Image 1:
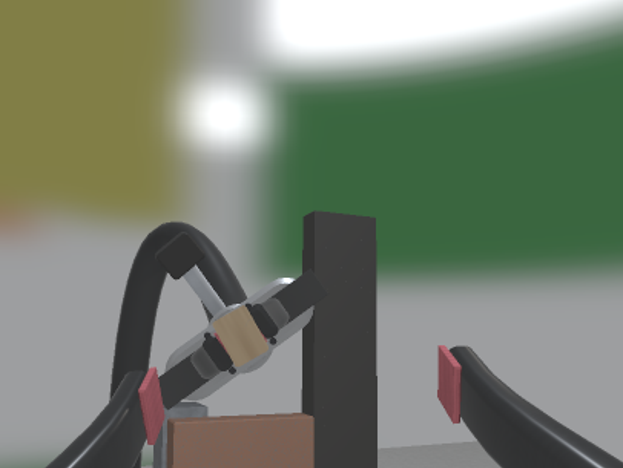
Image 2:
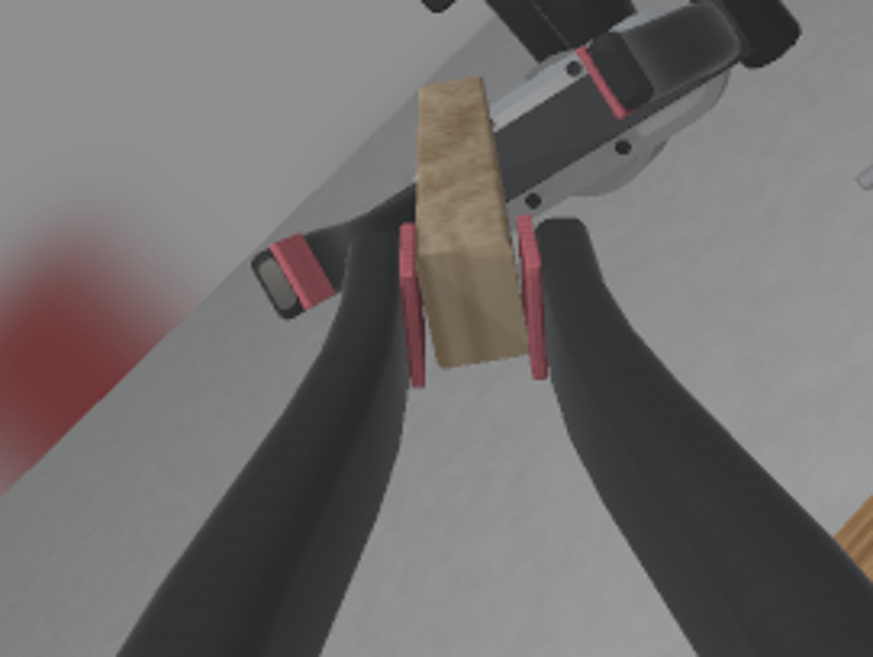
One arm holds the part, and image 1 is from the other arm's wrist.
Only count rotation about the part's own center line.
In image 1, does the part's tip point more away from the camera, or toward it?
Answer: Toward
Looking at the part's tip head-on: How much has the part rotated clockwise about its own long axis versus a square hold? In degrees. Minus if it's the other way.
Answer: 6.2
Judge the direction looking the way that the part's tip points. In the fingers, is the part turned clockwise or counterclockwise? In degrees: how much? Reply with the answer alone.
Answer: Counterclockwise, 6.2°
